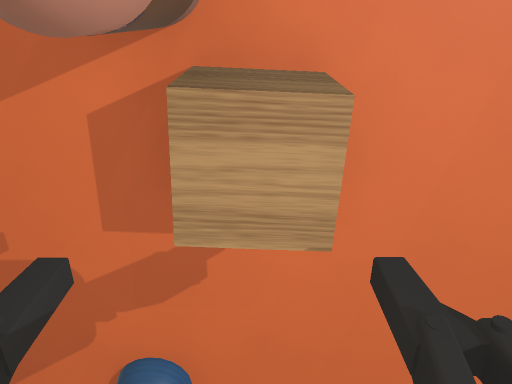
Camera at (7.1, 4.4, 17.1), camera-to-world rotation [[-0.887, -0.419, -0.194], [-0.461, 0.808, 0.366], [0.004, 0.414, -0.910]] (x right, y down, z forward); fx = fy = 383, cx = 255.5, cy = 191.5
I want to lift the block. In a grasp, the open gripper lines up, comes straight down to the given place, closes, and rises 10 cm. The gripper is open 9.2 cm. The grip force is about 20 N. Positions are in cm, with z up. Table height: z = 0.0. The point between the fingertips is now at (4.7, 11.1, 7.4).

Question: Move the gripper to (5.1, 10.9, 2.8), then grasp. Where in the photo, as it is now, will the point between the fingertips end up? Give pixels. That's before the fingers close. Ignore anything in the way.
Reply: (222, 196)

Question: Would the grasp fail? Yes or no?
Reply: No

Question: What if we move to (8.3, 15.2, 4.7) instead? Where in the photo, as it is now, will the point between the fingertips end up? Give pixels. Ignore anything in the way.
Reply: (98, 270)

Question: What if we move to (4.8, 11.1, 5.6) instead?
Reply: (223, 238)

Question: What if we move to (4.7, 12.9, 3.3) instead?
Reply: (210, 243)

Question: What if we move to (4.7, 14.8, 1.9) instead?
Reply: (197, 258)

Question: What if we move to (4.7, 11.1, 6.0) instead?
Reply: (224, 246)

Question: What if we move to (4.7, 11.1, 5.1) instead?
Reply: (226, 233)

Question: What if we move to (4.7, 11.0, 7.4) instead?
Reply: (222, 268)

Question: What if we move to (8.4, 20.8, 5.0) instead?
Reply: (55, 368)
